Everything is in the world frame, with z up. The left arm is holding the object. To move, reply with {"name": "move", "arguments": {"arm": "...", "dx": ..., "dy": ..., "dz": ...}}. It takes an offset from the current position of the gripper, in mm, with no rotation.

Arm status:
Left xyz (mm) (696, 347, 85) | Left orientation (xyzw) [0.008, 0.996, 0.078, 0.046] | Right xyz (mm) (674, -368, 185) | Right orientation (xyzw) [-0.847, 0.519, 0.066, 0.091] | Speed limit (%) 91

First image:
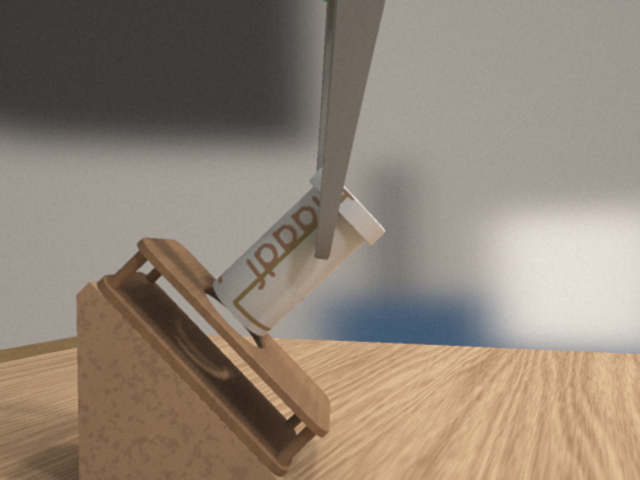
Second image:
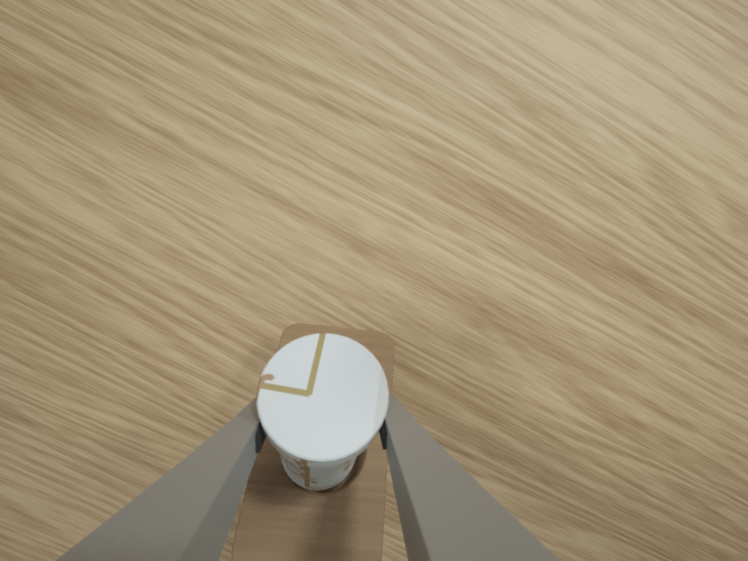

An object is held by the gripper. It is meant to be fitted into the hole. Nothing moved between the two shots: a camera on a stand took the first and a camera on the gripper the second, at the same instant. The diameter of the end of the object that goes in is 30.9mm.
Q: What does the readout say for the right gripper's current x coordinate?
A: 674 mm
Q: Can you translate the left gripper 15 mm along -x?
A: {"name": "move", "arguments": {"arm": "left", "dx": -15, "dy": 0, "dz": 0}}
